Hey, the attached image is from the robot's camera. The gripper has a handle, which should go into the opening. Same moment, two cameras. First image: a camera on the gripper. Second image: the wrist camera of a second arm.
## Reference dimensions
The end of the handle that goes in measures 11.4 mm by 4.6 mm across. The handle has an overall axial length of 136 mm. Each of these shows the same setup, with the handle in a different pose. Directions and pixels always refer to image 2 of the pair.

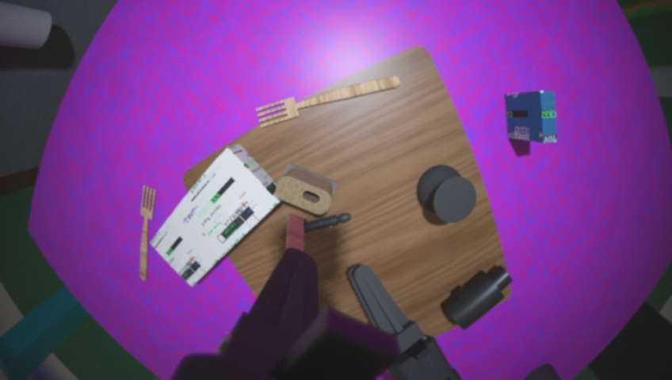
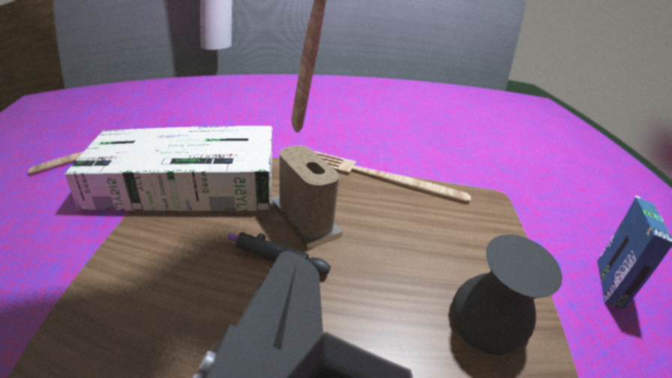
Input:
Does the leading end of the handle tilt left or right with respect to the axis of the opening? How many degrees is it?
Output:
7° left
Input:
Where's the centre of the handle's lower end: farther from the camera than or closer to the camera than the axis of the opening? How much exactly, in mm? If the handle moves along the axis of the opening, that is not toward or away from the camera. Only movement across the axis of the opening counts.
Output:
0.9 mm closer
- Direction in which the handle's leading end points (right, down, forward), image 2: [-0.21, 0.77, 0.60]
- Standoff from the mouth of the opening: 24.0 mm

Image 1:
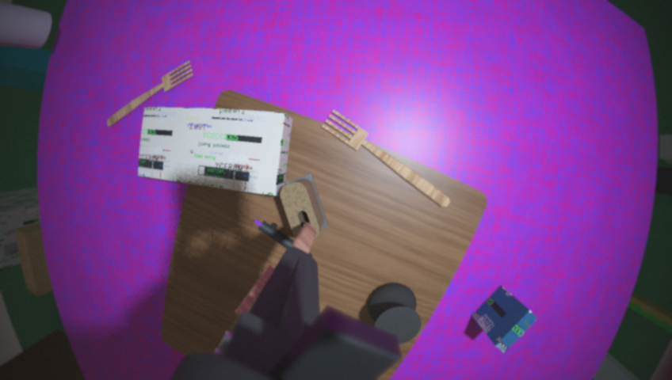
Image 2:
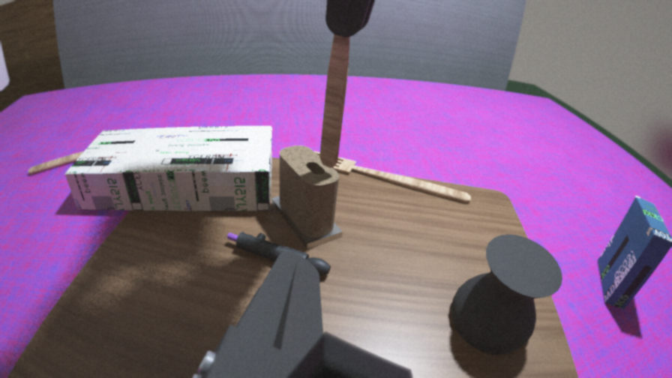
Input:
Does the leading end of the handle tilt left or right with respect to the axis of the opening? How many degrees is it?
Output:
1° left
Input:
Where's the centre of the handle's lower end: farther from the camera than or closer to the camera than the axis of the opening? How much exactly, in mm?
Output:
3.4 mm closer
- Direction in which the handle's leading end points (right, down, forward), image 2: [-0.10, 0.83, 0.55]
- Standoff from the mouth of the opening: 4.2 mm

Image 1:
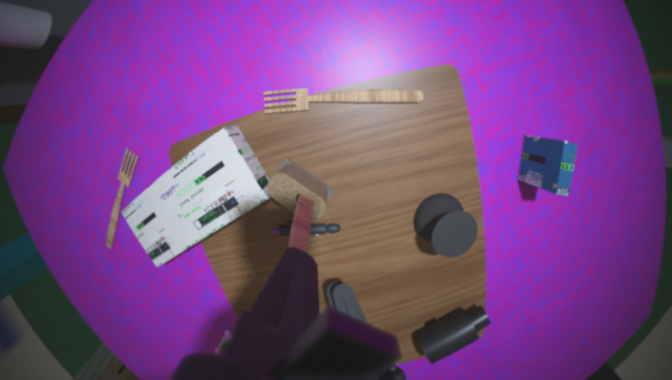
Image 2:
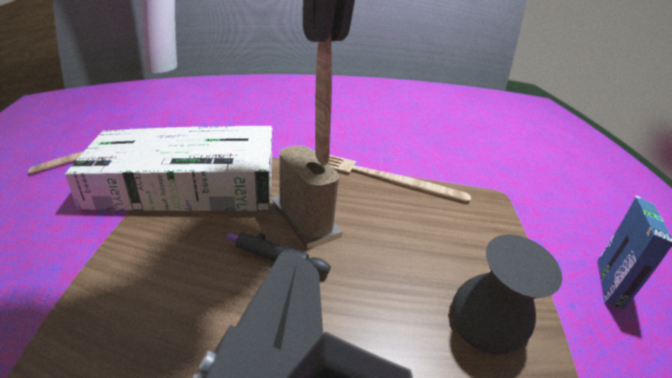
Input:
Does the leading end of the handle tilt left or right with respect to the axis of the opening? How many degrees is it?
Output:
3° right
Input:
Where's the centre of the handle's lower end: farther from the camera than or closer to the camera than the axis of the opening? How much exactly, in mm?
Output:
3.1 mm farther
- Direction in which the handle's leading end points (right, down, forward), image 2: [-0.04, 0.72, 0.69]
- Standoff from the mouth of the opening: 2.2 mm
